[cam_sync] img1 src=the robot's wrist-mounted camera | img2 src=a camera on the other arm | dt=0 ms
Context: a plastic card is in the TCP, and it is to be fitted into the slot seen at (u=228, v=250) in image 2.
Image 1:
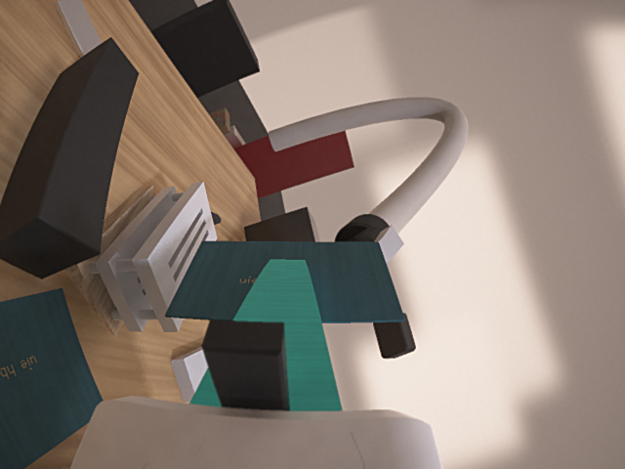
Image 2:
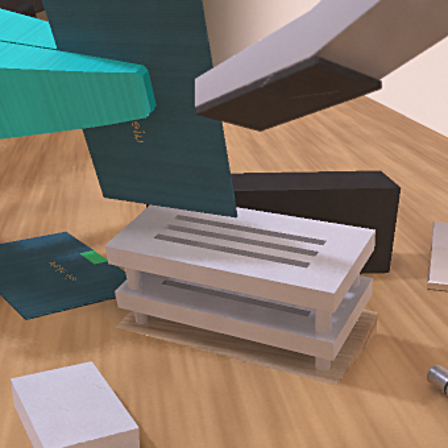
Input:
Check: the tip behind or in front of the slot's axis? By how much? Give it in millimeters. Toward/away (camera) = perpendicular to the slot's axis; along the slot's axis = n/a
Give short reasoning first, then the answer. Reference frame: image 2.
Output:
Image 2: tip at (167, 207), slot at (228, 250)
Image 1: tip at (185, 273), slot at (195, 257)
Let g be the gap along the axis, d the offset away from image 2's camera, and s the offset to the right in image 2
s ≈ -18.5 mm
In image 2 it looks 16.8 mm out along the axis: 0.85 g + 0.52 d + 0.02 s = 16.8
In image 1 it looks -4.7 mm out along the axis: 0.93 g - 0.33 d + 0.17 s = -4.7
Solving: g = 6.4 mm, d = 22.6 mm
Answer: 22.6 mm behind
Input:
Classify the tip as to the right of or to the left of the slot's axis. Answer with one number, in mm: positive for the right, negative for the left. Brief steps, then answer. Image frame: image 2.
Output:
Tip at (167, 207), slot at (228, 250)
Gap along the axis ≈ 6.3 mm
Pushed straight in, it lands at (170, 223)
Its miss has a component of 54.4 px to the left
Scale that way ≈ 2.94 px/mm
Offset = 54.4 / 2.94 = 18.5 mm
Answer: -18.5
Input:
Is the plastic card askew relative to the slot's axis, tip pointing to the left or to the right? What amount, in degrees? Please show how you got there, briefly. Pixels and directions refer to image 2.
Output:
Tip at (167, 207)
50 mm back along its center line: (133, 66)
If it were straight, that would be at (145, 59)
The difference has a component of 12.1 px to the left
At about 3.33 px/mm, that's 12.1 / 3.33 = 3.6 mm
Its tail end leans asin(3.6 / 50) = 4° that way, so its tip points to the right
Answer: 4 deg right
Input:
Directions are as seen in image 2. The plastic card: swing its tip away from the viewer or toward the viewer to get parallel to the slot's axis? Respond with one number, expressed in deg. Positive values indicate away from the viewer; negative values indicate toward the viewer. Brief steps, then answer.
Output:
If it were straight, the plastic card would be seen about 62° from end-on
It's seen about 58° from end-on
Its tail end leans 62 - 58 = 4° toward the viewer, so its tip points away from the viewer
Answer: -4
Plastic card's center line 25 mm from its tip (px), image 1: (242, 275)
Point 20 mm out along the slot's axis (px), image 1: (232, 254)
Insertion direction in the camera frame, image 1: [-1.00, 0.10, 0.02]
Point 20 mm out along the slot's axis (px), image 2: (223, 194)
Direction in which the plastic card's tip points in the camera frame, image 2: [0.18, 0.70, 0.69]
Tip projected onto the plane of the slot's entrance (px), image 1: (172, 274)
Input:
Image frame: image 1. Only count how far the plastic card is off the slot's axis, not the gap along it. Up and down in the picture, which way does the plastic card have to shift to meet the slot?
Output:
Up
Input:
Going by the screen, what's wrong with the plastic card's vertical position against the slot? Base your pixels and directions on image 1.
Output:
It's low
